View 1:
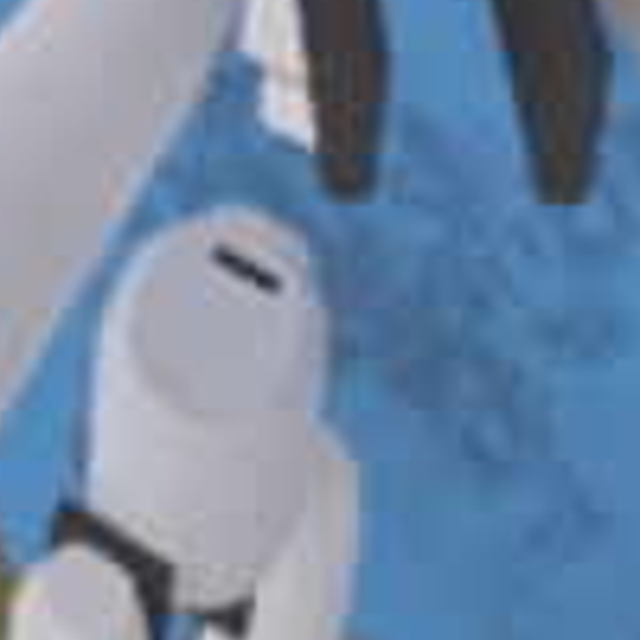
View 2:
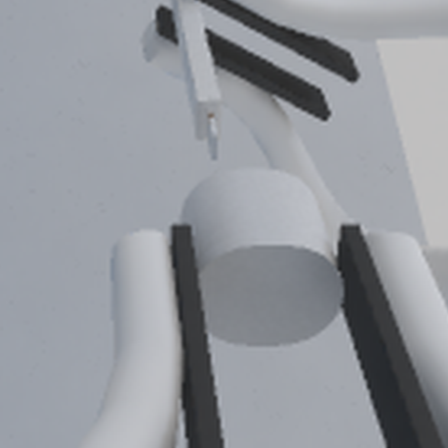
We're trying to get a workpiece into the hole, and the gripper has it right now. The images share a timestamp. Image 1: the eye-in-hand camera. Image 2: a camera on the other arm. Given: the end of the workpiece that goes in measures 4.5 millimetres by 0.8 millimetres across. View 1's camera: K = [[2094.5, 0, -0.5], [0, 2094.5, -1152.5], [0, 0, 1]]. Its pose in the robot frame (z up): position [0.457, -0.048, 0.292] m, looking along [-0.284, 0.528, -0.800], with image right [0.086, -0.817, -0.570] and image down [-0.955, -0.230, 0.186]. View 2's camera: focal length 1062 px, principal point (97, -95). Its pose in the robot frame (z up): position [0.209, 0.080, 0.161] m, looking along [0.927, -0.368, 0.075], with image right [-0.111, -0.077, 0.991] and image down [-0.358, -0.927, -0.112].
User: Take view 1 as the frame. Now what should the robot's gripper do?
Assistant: Move the workpiece 2.2 mm to the left and 3.4 mm away from the viewer. Then guide it straight in.
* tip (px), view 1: (294, 132)
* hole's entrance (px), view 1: (246, 269)
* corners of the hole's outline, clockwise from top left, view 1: (217, 243), (283, 279), (275, 296), (209, 259)
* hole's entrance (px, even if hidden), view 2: (213, 210)
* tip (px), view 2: (214, 147)
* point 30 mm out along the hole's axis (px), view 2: (190, 87)
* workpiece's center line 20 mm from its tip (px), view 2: (199, 75)
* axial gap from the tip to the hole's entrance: 18.5 mm
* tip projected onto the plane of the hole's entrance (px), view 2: (231, 230)
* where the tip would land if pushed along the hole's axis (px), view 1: (272, 323)
